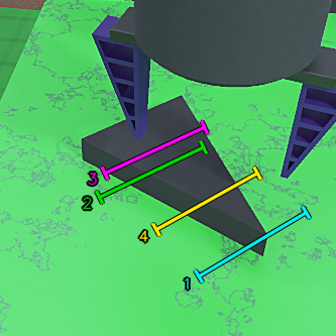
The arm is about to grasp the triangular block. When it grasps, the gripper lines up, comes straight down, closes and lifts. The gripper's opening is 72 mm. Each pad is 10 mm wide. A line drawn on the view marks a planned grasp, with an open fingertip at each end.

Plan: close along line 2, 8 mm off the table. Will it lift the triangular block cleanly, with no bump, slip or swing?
No.
